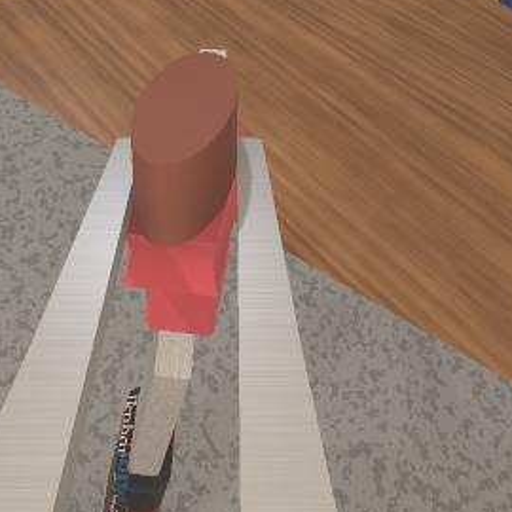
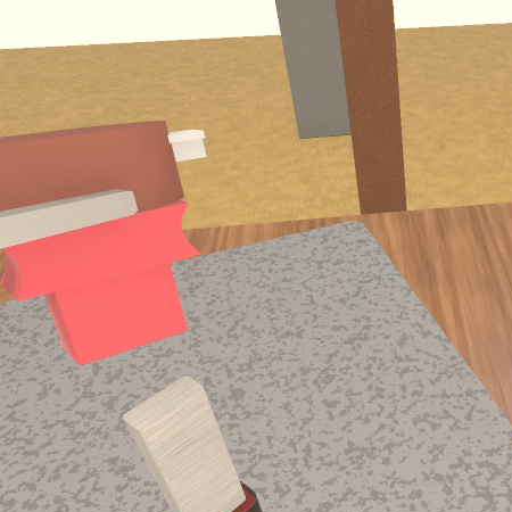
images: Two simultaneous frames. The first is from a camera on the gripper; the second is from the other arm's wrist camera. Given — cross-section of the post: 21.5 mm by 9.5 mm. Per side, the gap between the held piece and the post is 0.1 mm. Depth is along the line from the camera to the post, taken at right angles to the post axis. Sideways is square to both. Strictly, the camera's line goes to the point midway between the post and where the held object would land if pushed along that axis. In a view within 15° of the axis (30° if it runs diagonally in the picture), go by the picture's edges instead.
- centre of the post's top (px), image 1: (176, 336)
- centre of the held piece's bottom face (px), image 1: (192, 286)
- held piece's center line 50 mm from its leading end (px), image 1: (187, 105)
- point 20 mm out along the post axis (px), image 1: (189, 291)
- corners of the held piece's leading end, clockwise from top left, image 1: (175, 243), (231, 249), (212, 337), (146, 329)
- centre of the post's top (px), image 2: (164, 401)
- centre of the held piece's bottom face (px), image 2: (127, 339)
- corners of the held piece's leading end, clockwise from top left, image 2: (63, 349), (168, 317), (189, 330), (79, 366)
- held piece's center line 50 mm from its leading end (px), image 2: (63, 139)
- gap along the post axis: 25 mm
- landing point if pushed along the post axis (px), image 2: (158, 405)
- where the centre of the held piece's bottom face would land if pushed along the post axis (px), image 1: (175, 343)
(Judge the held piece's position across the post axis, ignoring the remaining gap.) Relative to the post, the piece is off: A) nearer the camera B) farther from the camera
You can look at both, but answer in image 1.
A
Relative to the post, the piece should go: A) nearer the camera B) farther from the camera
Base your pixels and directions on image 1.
B
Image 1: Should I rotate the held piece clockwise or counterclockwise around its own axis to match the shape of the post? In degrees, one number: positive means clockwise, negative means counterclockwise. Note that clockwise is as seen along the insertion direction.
-9
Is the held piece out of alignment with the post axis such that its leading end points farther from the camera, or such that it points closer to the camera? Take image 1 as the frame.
closer
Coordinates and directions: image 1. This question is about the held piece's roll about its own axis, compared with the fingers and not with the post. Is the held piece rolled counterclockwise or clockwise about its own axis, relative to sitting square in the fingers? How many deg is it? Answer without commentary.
clockwise, 9°
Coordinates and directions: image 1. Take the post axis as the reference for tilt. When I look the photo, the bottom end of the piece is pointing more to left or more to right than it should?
right
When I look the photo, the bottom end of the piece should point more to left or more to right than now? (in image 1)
left
